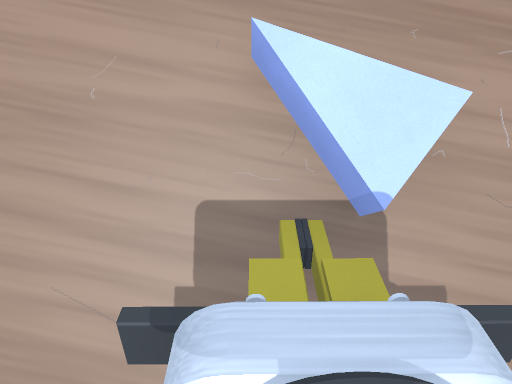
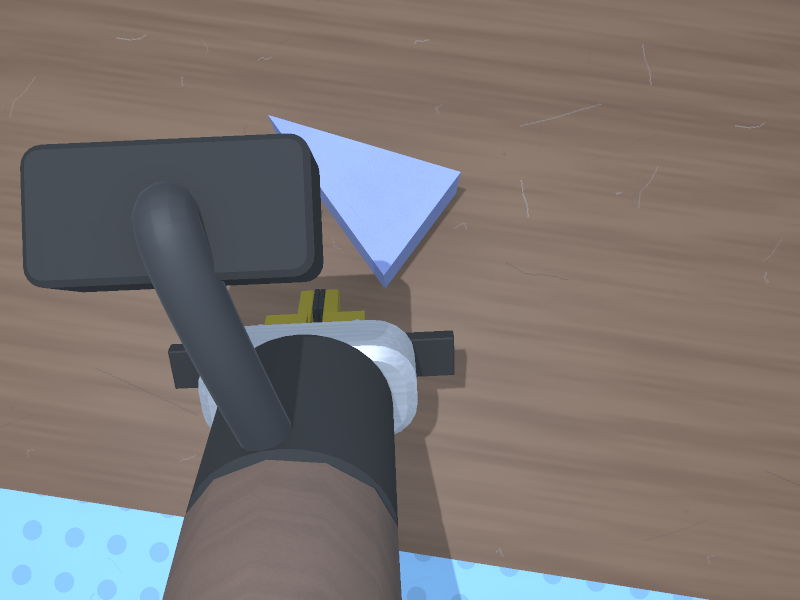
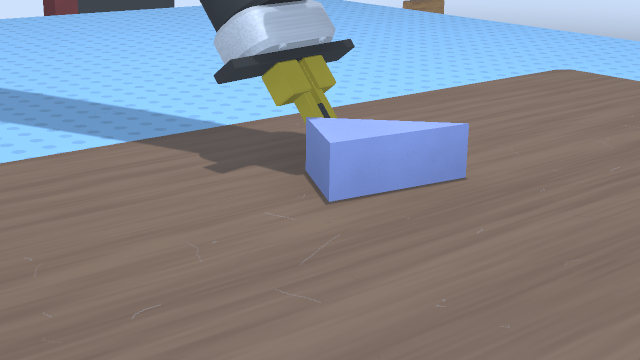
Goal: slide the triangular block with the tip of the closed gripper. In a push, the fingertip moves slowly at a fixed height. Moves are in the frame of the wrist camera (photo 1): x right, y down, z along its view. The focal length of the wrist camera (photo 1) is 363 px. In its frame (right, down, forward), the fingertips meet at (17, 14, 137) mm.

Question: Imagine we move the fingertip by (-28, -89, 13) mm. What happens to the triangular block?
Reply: It slides along with almost no turn.
